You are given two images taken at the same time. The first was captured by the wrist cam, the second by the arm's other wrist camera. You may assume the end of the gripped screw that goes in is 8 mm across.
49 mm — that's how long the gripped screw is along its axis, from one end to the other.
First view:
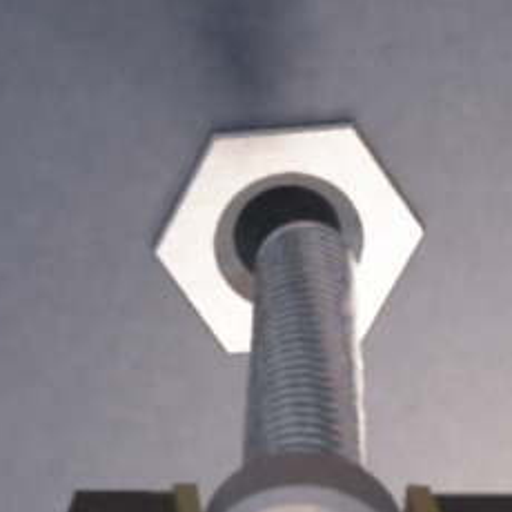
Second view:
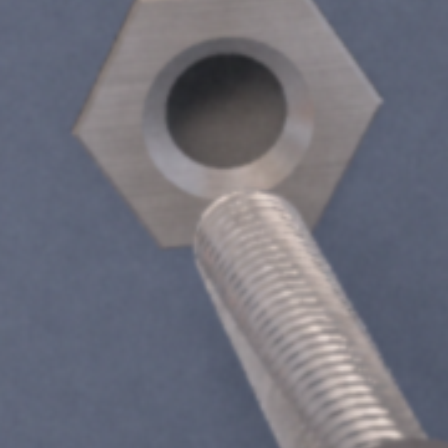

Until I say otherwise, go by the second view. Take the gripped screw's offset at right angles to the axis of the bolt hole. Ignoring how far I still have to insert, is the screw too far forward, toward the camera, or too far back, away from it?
It's too far back.

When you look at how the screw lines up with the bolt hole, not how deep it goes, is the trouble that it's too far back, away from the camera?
Yes

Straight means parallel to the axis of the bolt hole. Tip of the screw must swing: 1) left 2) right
2
